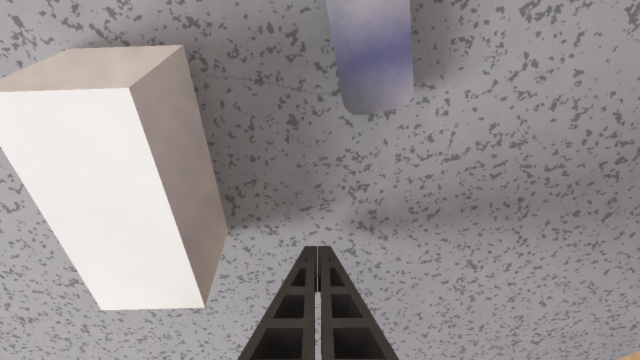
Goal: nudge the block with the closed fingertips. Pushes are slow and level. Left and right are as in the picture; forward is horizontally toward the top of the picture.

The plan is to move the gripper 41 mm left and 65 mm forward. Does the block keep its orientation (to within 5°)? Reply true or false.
false

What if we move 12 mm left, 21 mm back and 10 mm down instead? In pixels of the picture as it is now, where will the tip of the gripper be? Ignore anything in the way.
(290, 270)

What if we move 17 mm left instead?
(273, 254)
